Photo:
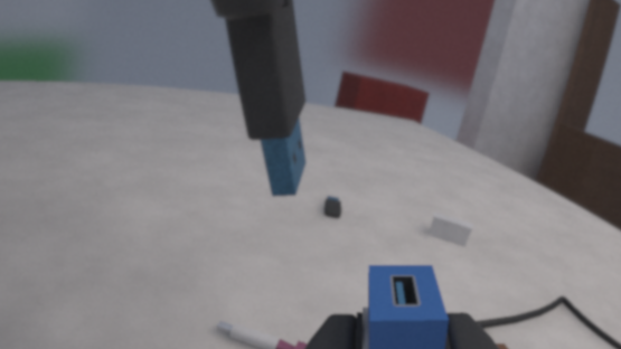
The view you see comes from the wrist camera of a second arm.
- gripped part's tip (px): x=290, y=179
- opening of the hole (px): x=404, y=289
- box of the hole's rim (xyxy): [392, 276, 418, 305]
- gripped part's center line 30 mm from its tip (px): x=263, y=18
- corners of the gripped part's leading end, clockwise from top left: x=284, y=164, x=306, y=162, x=296, y=196, x=271, y=197
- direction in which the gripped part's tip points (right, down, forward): [0.07, 0.78, 0.62]
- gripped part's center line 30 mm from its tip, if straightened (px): x=284, y=15
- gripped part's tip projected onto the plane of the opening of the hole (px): x=299, y=303
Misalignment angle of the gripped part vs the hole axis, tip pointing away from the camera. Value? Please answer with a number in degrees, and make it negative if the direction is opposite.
14
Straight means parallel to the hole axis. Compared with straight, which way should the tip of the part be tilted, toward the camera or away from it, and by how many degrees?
Toward the camera, 14°
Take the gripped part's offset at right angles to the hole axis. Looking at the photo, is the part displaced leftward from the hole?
Yes
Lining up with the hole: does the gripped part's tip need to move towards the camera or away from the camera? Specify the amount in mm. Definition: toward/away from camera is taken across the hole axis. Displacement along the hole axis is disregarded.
away, 5 mm
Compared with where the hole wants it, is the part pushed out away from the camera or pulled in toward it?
Pulled in
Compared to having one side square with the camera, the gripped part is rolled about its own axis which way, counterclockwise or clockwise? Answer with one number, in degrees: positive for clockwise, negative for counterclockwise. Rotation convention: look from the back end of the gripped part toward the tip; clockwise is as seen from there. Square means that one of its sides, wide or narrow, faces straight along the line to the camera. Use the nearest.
16
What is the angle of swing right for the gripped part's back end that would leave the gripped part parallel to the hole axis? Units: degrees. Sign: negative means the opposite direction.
4
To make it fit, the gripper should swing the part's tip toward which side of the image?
Left
